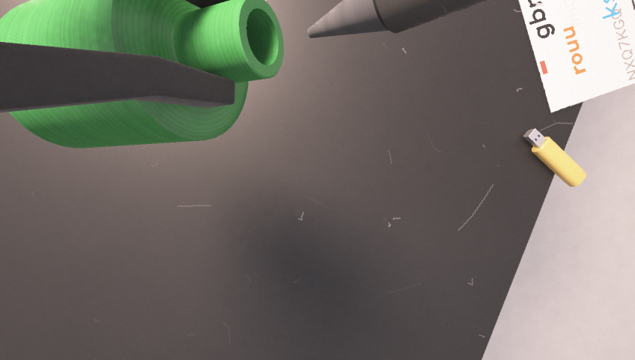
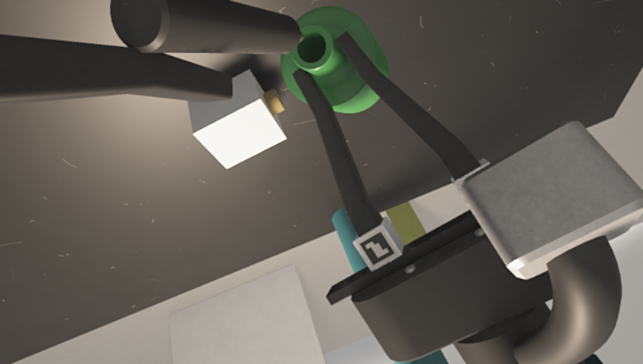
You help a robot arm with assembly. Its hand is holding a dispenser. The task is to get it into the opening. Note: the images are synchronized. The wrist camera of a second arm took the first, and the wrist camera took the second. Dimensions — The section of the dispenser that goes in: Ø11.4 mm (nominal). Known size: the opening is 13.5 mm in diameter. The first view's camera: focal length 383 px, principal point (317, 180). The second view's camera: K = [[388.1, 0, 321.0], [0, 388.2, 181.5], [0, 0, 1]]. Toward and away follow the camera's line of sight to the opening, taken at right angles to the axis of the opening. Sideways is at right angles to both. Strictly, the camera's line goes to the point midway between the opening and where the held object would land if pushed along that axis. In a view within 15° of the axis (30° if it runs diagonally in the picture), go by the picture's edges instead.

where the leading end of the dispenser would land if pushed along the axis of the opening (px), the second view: (311, 43)
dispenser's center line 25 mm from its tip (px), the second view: (278, 33)
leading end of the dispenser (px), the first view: (310, 33)
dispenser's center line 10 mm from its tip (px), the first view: (345, 18)
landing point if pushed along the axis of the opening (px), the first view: (266, 42)
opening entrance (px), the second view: (311, 47)
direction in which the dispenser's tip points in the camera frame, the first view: [-0.80, 0.10, 0.59]
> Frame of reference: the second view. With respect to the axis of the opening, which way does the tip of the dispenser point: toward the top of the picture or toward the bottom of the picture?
up
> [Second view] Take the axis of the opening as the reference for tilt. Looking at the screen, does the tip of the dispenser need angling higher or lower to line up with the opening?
Lower
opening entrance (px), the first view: (263, 37)
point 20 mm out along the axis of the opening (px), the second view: (295, 36)
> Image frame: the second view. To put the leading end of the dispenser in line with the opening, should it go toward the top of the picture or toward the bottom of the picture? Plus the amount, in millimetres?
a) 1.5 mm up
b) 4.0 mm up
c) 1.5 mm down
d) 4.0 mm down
c
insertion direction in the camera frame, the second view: [0.28, -0.12, 0.95]
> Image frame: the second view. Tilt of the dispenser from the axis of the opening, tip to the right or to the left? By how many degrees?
0°
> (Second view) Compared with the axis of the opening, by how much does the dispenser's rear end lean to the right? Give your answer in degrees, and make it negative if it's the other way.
0
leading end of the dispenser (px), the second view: (301, 36)
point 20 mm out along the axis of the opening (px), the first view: (336, 22)
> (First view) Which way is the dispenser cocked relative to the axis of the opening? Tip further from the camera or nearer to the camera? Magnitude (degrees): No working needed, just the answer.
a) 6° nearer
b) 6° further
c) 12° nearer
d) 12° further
b
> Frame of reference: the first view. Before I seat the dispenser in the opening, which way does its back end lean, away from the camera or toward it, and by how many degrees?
Toward the camera, by 6 degrees.
